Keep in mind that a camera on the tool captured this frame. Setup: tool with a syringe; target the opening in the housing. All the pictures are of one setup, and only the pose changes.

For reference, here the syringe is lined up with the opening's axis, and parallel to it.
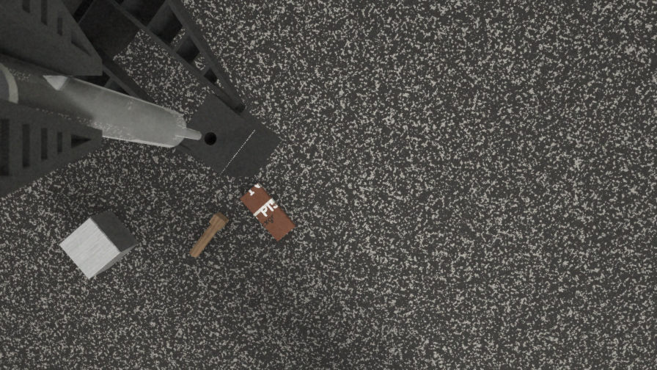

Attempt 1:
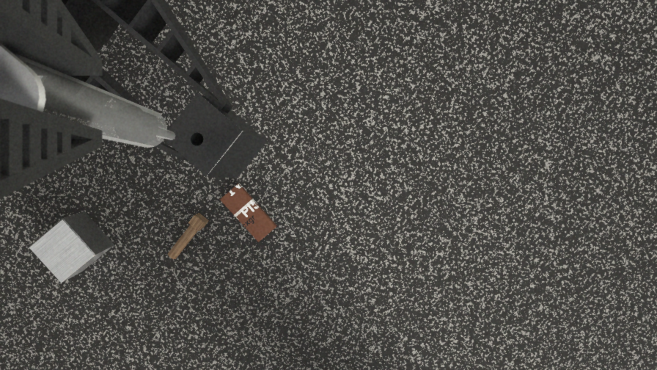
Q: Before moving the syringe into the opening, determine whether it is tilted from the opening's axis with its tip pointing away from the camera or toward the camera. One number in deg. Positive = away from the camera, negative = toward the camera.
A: 5
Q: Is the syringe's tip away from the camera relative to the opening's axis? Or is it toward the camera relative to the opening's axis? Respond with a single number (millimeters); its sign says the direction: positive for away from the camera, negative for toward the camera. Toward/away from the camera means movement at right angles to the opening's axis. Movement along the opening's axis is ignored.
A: 5.8
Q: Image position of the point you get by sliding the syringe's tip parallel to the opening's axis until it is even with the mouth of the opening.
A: (182,138)

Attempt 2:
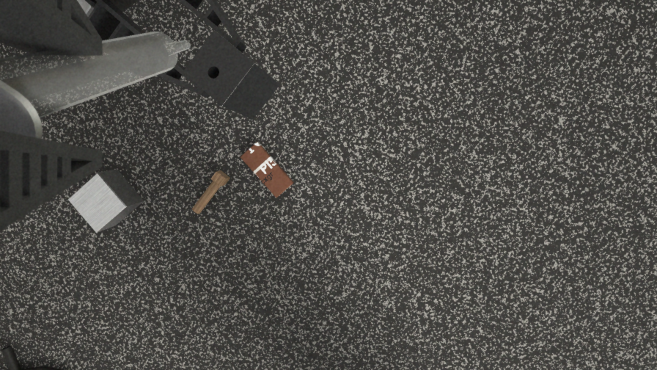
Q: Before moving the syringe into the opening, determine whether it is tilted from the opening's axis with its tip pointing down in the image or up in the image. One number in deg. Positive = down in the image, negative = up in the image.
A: -26
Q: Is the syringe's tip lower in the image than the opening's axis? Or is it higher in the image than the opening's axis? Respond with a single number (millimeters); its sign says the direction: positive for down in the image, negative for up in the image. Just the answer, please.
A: -1.7
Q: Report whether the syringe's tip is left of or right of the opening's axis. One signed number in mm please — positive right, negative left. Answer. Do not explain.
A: 3.7
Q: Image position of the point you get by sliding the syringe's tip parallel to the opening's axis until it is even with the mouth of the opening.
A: (221,67)

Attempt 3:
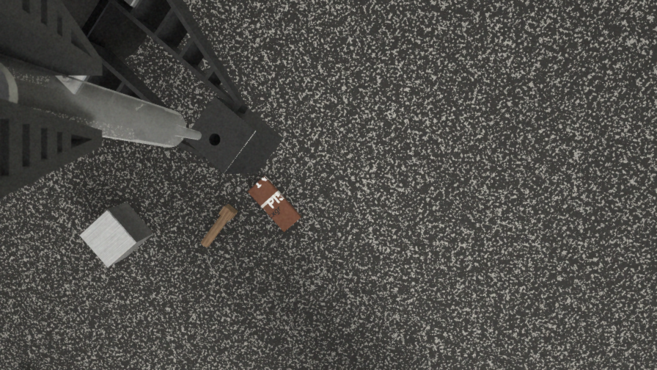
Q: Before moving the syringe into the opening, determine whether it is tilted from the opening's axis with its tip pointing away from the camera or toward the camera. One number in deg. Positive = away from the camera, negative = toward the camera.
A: 2
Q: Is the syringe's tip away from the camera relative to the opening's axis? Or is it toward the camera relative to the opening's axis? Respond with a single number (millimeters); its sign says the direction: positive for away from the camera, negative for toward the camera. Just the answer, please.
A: -4.1
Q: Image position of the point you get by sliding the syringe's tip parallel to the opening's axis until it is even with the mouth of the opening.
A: (223,139)

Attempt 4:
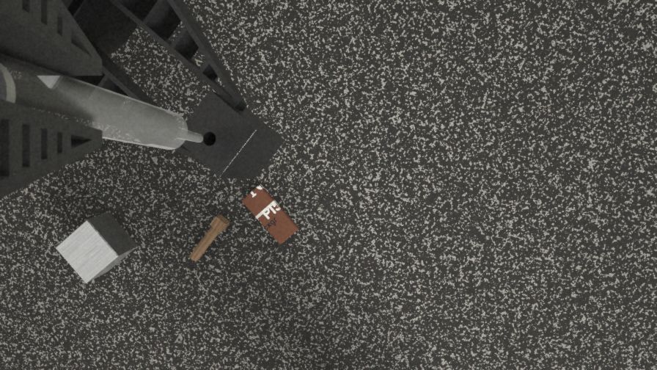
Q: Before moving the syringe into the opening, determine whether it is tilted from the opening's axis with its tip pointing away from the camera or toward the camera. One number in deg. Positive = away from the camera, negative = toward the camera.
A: -1
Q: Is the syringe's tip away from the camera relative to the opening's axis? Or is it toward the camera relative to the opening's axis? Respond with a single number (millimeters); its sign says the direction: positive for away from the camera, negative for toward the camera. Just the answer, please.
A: 2.7
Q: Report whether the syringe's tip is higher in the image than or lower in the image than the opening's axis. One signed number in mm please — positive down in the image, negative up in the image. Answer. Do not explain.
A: 0.7
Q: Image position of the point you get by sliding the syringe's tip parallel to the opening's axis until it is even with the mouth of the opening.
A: (202,139)
